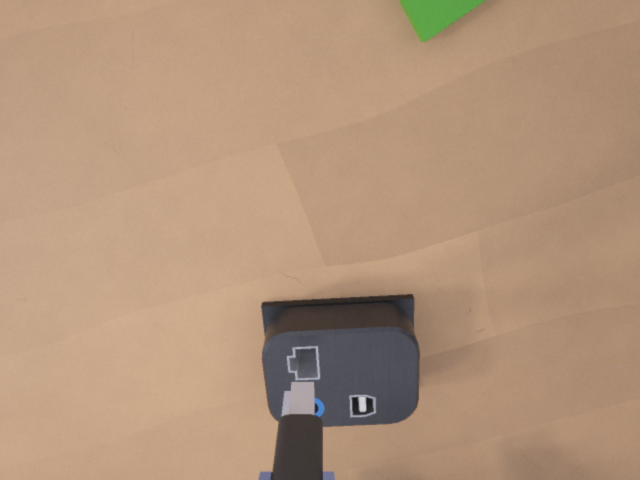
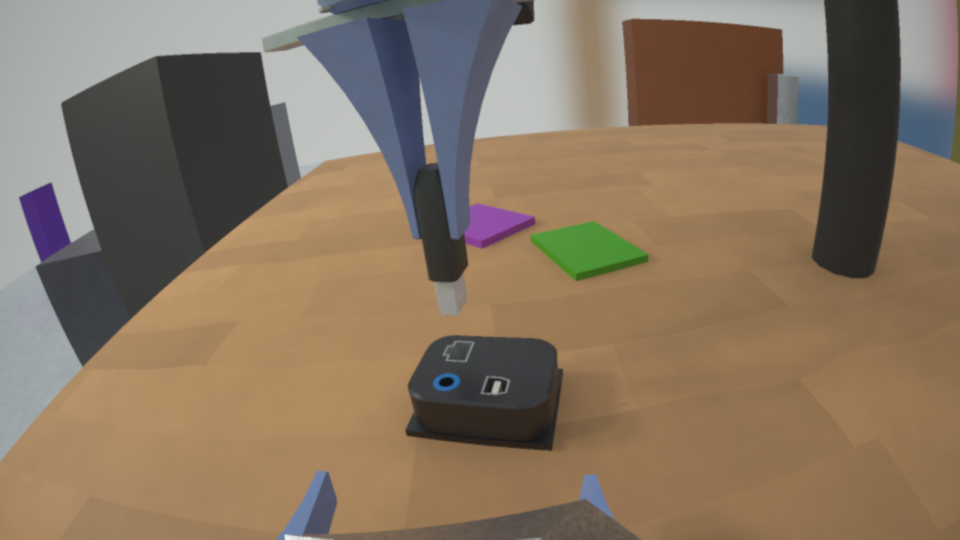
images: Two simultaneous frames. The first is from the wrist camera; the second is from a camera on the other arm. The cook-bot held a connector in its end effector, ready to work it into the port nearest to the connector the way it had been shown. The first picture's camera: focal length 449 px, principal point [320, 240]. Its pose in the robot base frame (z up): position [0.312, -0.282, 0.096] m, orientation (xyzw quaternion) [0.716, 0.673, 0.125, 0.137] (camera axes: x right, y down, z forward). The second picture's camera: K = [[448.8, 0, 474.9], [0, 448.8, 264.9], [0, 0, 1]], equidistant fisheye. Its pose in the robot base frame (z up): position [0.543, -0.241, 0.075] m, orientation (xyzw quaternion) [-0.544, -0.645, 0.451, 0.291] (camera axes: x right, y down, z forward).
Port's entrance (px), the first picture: [306, 363]
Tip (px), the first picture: [303, 397]
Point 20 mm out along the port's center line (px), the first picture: [304, 405]
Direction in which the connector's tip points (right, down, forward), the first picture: [0.01, -0.37, 0.93]
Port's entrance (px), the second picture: [460, 351]
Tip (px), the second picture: [454, 307]
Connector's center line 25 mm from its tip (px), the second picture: [445, 247]
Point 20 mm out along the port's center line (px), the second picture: [453, 308]
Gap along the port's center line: 0.019 m
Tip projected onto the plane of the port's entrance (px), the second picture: [461, 348]
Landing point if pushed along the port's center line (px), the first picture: [305, 358]
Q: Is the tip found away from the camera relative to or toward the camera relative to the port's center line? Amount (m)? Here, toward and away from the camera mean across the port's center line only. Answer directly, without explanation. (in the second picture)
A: 0.002 m away
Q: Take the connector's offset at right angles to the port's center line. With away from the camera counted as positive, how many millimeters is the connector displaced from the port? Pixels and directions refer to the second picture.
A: 2 mm
